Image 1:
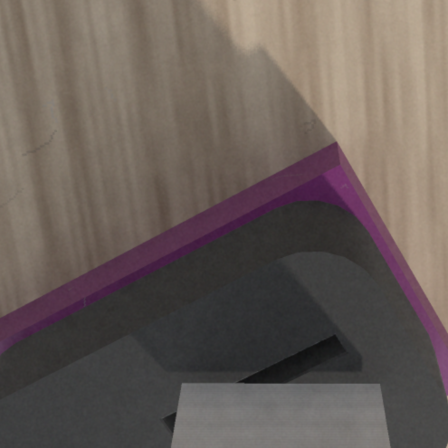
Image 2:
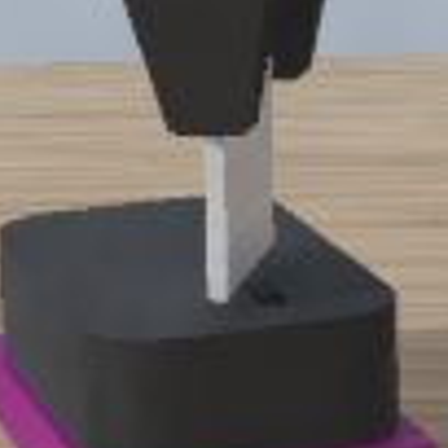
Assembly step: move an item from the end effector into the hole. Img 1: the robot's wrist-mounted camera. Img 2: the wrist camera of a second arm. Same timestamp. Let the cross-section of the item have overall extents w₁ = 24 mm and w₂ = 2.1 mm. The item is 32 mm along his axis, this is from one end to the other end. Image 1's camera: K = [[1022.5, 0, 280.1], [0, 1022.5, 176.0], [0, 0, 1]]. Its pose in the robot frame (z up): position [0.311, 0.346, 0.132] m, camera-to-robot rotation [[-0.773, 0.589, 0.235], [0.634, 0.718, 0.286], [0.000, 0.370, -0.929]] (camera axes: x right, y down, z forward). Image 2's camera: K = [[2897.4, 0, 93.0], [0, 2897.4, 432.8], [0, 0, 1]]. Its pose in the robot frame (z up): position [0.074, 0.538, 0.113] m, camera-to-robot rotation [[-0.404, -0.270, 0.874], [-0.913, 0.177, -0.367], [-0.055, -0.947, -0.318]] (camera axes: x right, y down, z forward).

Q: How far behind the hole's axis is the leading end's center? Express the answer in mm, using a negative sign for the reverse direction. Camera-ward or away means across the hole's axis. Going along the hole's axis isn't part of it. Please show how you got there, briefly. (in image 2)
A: Image 2: leading end at [241, 271], hole at [244, 276]
Image 1: leading end at [280, 390], hole at [252, 386]
Let g be the gap along the axis, d the offset away from image 2's camera, and s the offset to the right in image 2
s ≈ -0.3 mm
In image 2 it looks 0.6 mm out along the axis: 0.96 g + 0.27 d = 0.6
In image 1 it looks 3.5 mm across the axis (right is positive): -0.96 d - 0.28 s = 3.5
Solving: g = 1.6 mm, d = -3.6 mm
=> -3.6
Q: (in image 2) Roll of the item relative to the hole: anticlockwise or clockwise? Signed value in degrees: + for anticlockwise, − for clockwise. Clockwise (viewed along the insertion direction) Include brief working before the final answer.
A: Across its leading end, its midline runs from [232, 271] to [251, 272]
Matched to the hole, that would run from [232, 272] to [250, 270]
So it's rolled about 29° clockwise
=> -29
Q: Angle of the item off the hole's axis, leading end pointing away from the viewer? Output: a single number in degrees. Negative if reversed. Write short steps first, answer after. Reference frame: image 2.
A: If it were straight, the item would be seen about 75° from end-on
It's seen about 74° from end-on
Its rear end leans 75 - 74 = 1° toward the viewer, so its leading end points away from the viewer
=> 1
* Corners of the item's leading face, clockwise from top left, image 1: [182, 382], [379, 382], [379, 397], [182, 397]
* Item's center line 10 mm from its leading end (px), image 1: [280, 438]
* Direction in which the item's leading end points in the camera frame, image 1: [0.00, -0.35, 0.94]
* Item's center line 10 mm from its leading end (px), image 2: [240, 184]
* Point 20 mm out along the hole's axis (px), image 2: [237, 103]
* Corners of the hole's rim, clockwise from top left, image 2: [203, 252], [225, 249], [289, 303], [265, 306]
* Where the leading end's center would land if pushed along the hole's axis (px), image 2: [242, 285]
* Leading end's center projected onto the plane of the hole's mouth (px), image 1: [280, 382]
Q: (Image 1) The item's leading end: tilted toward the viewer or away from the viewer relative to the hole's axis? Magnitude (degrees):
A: 1° away
